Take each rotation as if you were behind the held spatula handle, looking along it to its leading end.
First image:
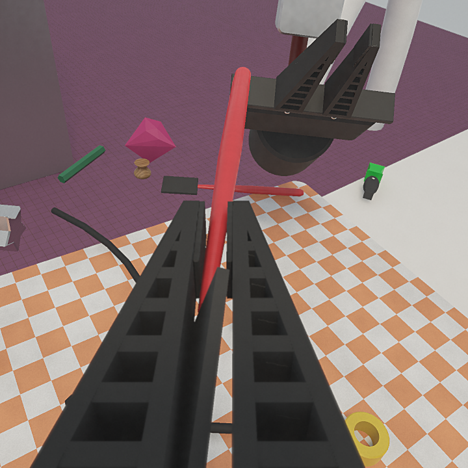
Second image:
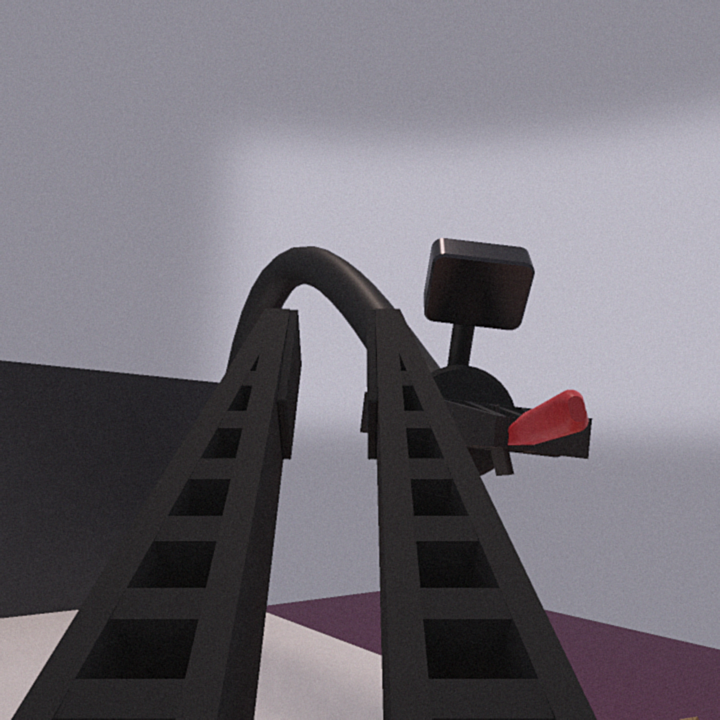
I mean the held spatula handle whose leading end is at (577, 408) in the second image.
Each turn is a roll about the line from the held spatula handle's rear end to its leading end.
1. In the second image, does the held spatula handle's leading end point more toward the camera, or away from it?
Toward
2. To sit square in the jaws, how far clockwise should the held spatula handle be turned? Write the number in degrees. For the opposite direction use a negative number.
-17
